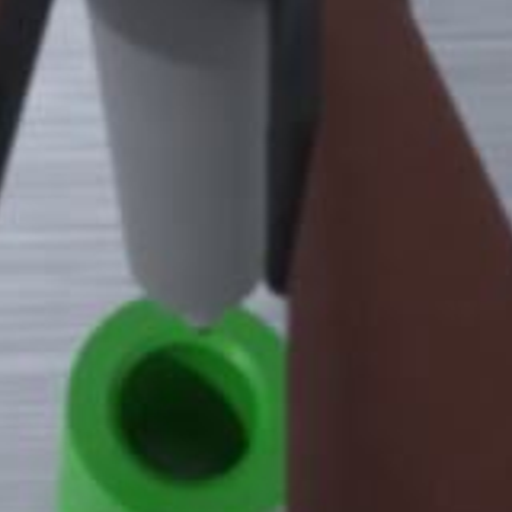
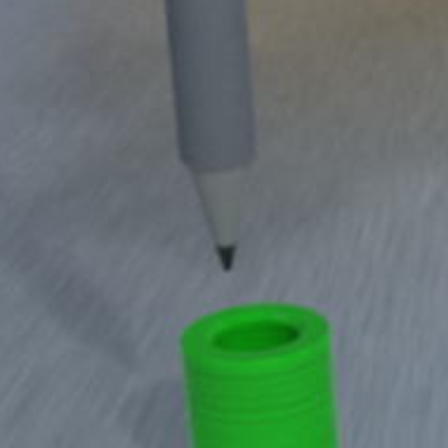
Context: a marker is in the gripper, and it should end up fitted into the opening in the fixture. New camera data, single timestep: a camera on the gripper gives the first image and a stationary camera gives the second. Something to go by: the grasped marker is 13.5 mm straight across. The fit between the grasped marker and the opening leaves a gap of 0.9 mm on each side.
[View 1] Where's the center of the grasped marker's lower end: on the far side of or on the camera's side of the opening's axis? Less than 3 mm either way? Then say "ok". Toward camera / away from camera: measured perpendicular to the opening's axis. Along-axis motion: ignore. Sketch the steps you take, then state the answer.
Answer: View 1: lower end at (203,329), opening at (189,406)
View 2: lower end at (227,269), opening at (255,331)
Let g be the gap along the axis, d the offset away from view 1's camera, and s the offset to the right in view 1
s ≈ -0.5 mm
In view 1 it looks 7.9 mm out along the axis: 0.35 g + 0.94 d = 7.9
In view 2 it looks 11.1 mm out along the axis: 0.92 g + 0.19 d + 0.33 s = 11.1
Solving: g = 11.4 mm, d = 4.2 mm
Answer: Far side
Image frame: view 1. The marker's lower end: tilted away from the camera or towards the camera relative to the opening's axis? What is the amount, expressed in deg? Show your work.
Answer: If it were straight, the marker would be seen about 23° from end-on
It's seen about 19° from end-on
Its back end leans 23 - 19 = 4° towards the camera, so its lower end points away from the camera
Answer: Away, 4°
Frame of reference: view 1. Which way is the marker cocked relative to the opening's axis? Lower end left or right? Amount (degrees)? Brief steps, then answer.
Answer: Lower end at (203,329)
50 mm back along its center line: (187,114)
If it were straight, that would be at (263,91)
The difference has a component of 67.1 px left
At about 12.51 px/mm, that's 67.1 / 12.51 = 5.4 mm
Its back end leans asin(5.4 / 50) = 6° that way, so its lower end points right
Answer: Right, 6°
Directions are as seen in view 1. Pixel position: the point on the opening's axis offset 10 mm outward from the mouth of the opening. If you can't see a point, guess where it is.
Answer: (197,372)
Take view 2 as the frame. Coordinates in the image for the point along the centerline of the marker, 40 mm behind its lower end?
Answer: (210,57)
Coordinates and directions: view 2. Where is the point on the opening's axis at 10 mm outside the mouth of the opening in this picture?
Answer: (250,278)
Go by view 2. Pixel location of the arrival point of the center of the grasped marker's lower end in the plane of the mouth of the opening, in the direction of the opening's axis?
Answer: (233,329)
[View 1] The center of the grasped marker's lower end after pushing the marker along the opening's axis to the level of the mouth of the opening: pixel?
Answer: (193,368)
